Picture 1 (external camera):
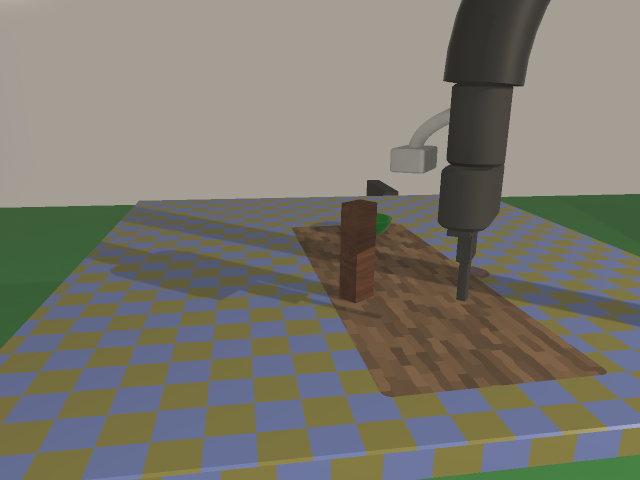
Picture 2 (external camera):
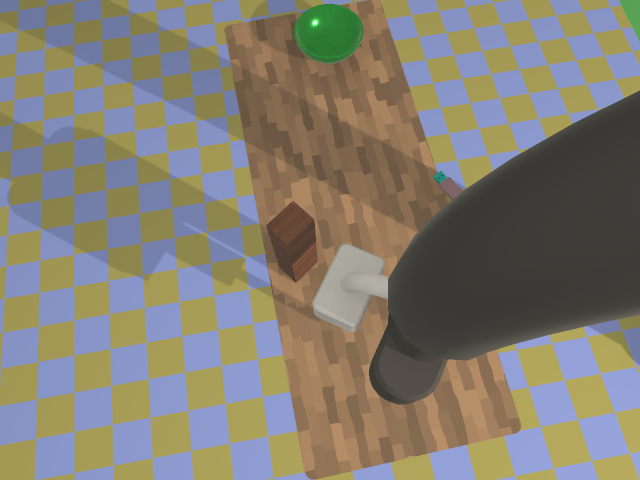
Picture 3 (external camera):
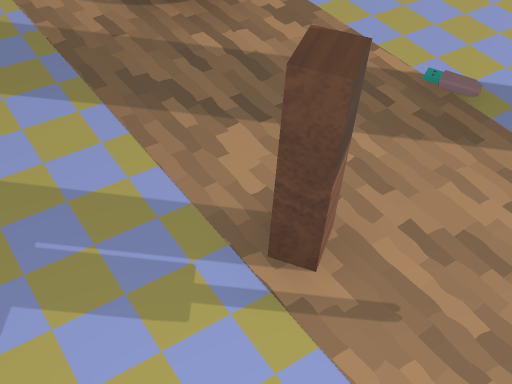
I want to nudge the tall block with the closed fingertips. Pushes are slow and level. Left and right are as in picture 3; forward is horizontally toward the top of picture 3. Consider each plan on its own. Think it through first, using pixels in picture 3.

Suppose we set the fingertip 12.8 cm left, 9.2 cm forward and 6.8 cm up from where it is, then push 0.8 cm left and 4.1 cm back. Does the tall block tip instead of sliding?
Center of mass: [313, 160]
Path: [337, 27] to [327, 75]
The push is 11.0 cm up, and the edge of the base is 1.7 cm past the center of mass.
Tipping takes table friction over about 0.2, and most tables have more.
Answer: Yes

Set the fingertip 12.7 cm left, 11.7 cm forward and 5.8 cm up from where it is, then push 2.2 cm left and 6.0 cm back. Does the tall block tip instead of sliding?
Center of mass: [313, 160]
Path: [332, 20] to [295, 86]
The push is 10.0 cm up, and the edge of the base is 2.0 cm past the center of mass.
Tipping takes table friction over about 0.2, and most tables have more.
Answer: Yes.
